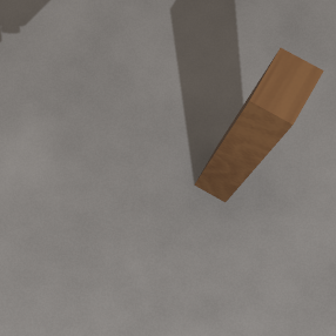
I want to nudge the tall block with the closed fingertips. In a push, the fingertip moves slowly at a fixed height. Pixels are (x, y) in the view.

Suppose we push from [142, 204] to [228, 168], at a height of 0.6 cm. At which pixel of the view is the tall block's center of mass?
[248, 137]

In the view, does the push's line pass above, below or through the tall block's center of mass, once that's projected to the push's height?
Through it

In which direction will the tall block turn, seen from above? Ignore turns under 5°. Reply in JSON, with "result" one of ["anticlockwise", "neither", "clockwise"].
{"result": "neither"}
